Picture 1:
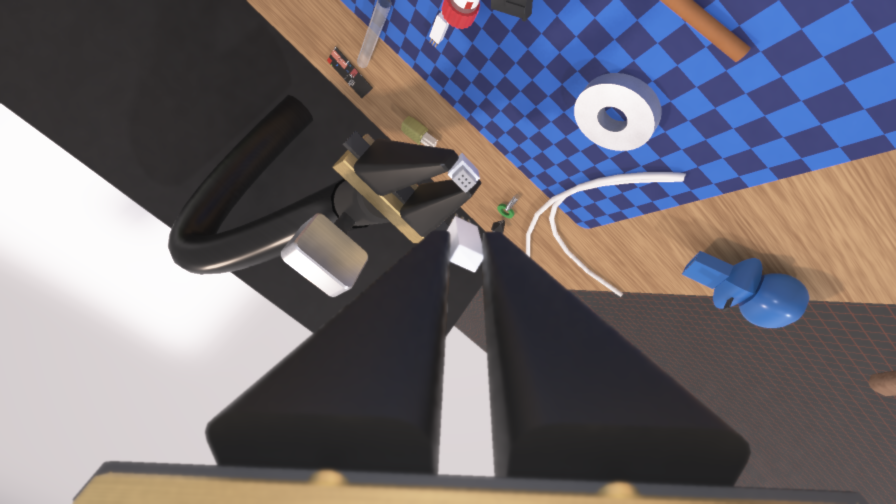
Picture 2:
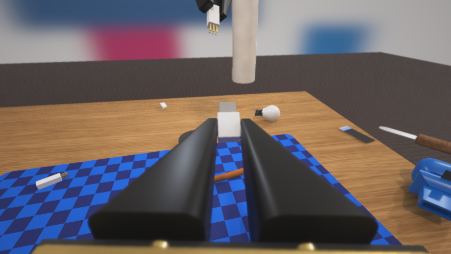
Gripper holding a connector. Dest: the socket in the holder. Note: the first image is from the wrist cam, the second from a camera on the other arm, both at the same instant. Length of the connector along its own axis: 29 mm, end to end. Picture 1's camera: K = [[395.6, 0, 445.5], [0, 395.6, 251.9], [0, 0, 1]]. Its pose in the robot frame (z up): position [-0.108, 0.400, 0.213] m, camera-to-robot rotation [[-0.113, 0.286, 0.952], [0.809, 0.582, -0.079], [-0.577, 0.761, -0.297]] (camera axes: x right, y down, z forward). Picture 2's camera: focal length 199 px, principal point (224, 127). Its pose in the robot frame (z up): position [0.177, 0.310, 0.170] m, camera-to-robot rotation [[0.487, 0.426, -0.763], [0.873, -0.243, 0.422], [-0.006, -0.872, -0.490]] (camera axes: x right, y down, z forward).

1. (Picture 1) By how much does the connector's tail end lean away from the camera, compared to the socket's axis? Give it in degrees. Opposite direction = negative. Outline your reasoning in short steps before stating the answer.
If it were straight, the connector would be seen about 24° from end-on
It's seen about 24° from end-on
Its tail end leans 24 - 24 = 0°
Answer: 0
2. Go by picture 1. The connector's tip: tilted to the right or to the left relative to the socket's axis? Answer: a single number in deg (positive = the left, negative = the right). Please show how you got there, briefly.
Tip at (460, 220)
20 mm back along its center line: (465, 245)
If it were straight, that would be at (462, 245)
The difference has a component of 2.9 px to the right
At about 3.18 px/mm, that's 2.9 / 3.18 = 0.9 mm
Its tail end leans asin(0.9 / 20) = 3° that way, so its tip points to the left
Answer: 3
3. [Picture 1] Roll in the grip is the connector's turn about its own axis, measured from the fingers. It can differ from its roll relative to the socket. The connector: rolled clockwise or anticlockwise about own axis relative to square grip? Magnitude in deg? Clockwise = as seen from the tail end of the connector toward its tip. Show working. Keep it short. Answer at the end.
Across its tip, its midline runs from (453, 217) to (467, 223)
Square in the fingers, that would run from (452, 220) to (468, 220)
So it's rolled about 27° clockwise
Answer: clockwise, 27°
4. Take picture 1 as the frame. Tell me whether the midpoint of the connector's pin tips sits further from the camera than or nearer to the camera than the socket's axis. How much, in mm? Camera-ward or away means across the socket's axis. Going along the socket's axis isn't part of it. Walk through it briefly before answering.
Picture 1: tip at (460, 220), socket at (464, 181)
Picture 2: tip at (213, 32), socket at (227, 104)
Let g be the gap along the axis, d the offset away from picture 1's camera, and s the offset to the right in picture 1
s ≈ -2.8 mm
In picture 1 it looks 13.7 mm out along the axis: 0.31 g + 0.95 d + 0.02 s = 13.7
In picture 2 it looks 56.7 mm out along the axis: 0.88 g + 0.26 d - 0.39 s = 56.7
Solving: g = 65.2 mm, d = -6.8 mm
Answer: nearer, 6.8 mm
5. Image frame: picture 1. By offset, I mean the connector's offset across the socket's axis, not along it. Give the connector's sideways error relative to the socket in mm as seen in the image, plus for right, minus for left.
-2.8 mm
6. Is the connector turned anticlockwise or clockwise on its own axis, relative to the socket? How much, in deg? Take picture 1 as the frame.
anticlockwise, 18°
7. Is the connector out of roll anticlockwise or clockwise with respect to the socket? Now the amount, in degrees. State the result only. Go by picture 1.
anticlockwise, 18°
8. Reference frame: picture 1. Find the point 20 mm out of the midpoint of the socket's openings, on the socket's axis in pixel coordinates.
(465, 194)
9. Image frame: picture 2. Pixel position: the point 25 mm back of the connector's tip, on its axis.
(213, 10)
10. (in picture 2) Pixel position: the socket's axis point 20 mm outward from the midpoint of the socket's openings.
(225, 79)
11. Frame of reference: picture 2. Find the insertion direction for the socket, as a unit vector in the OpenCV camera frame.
[0.05, 0.93, -0.37]
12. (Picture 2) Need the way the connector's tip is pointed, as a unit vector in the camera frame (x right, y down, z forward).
[0.03, 0.91, -0.40]
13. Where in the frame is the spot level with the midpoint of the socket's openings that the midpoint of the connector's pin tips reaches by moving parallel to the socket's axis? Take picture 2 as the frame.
(216, 106)
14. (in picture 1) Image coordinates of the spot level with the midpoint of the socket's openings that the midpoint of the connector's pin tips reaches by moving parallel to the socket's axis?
(457, 168)
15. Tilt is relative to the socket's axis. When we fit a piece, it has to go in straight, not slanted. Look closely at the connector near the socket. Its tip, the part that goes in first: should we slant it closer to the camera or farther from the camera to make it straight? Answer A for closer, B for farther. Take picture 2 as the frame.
B
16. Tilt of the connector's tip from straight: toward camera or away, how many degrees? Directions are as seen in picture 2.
Toward, 2°
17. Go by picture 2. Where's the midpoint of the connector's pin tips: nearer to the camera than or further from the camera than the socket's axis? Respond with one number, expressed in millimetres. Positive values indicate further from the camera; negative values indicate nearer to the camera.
1.6
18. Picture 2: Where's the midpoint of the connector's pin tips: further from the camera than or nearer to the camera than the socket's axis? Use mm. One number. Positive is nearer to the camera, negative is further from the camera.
-1.6
